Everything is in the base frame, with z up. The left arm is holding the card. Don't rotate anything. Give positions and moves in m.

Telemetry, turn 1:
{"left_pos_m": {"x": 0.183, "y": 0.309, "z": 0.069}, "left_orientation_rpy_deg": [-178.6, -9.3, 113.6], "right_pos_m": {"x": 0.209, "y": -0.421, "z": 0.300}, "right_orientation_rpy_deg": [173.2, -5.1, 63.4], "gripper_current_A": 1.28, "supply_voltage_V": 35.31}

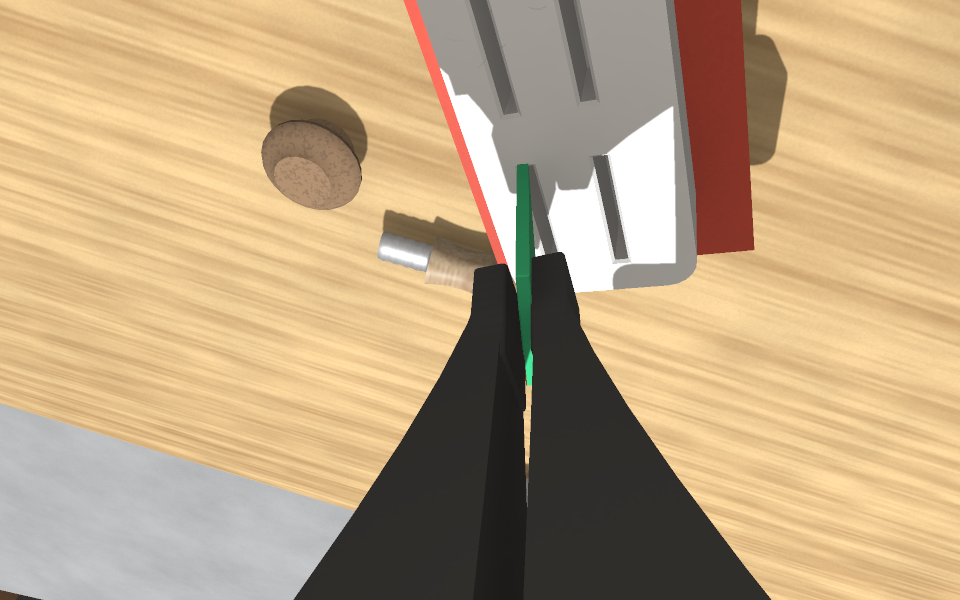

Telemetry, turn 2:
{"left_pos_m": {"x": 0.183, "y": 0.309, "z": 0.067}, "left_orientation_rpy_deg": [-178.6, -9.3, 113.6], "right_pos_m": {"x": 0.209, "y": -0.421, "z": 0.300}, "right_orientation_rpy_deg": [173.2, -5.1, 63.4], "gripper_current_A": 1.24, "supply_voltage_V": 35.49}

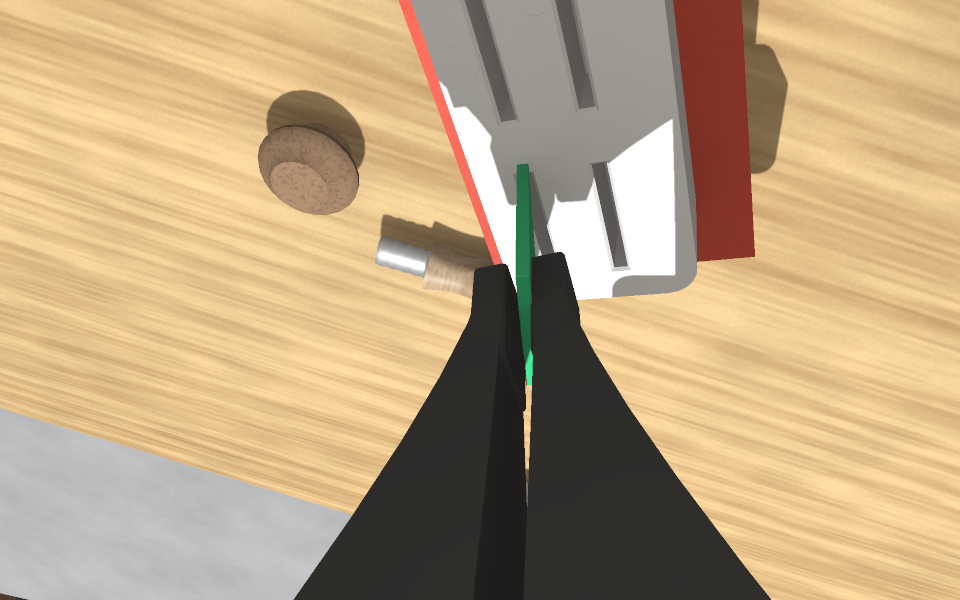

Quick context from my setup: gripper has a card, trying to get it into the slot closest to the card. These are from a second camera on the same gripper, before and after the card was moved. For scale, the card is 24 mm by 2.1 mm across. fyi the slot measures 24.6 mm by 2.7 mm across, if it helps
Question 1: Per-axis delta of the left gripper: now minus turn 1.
{"x": 0.000, "y": 0.000, "z": -0.002}
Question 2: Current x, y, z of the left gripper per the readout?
{"x": 0.183, "y": 0.309, "z": 0.067}
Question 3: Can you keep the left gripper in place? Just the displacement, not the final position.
{"x": 0.000, "y": 0.000, "z": 0.000}
